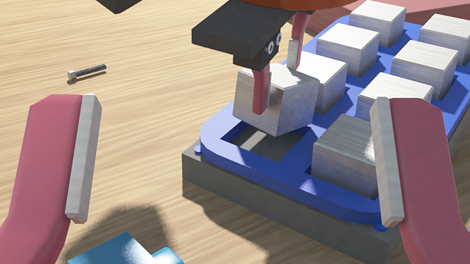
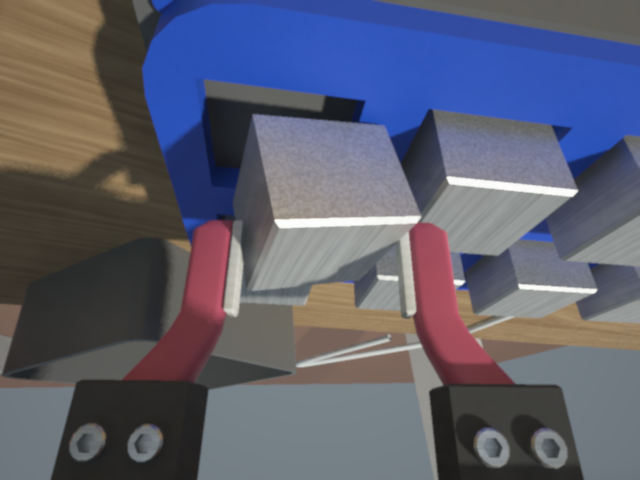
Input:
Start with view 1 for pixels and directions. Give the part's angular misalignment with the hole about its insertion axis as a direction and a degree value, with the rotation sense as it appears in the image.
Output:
clockwise 10 deg
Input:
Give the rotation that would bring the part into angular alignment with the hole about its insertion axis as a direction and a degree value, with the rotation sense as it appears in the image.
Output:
anticlockwise 10 deg
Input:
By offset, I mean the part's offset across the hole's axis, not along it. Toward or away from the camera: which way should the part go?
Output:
Toward the camera
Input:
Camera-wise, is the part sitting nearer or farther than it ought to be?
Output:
farther
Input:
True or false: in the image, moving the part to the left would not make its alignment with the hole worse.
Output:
True
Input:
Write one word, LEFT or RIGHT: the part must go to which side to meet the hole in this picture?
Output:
LEFT
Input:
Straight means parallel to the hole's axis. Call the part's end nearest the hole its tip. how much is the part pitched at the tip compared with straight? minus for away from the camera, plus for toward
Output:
+11°
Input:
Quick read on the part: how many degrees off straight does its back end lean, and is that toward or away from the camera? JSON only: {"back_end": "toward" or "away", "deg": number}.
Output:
{"back_end": "away", "deg": 11}
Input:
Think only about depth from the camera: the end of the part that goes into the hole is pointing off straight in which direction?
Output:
Toward the camera
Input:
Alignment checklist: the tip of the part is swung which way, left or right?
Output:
left
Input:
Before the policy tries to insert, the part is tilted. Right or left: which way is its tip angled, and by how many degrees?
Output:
Left, 8 degrees
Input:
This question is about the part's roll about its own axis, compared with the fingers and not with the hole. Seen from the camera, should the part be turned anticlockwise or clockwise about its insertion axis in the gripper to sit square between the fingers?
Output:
Anticlockwise
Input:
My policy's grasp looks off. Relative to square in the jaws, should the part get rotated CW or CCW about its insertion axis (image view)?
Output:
CCW
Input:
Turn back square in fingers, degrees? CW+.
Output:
-19°
